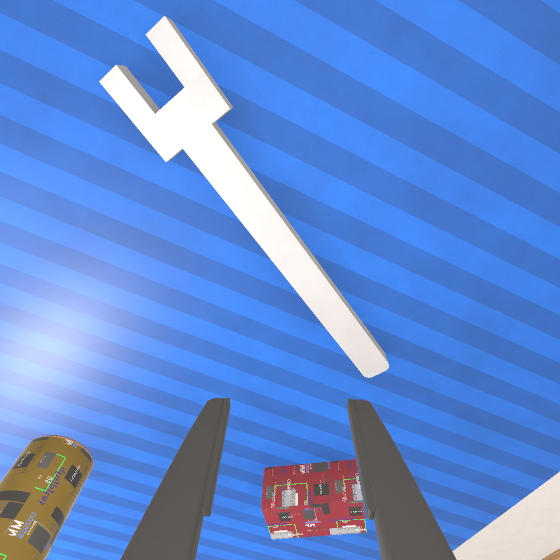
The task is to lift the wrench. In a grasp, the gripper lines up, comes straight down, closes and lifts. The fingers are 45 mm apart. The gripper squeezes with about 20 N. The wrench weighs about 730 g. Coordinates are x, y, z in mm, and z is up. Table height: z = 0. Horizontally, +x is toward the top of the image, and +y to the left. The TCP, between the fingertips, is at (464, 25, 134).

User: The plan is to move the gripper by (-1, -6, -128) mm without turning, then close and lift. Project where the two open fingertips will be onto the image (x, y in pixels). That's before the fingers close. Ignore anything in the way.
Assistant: (265, 263) and (330, 263)

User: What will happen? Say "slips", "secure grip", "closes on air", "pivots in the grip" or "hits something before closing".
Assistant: pivots in the grip
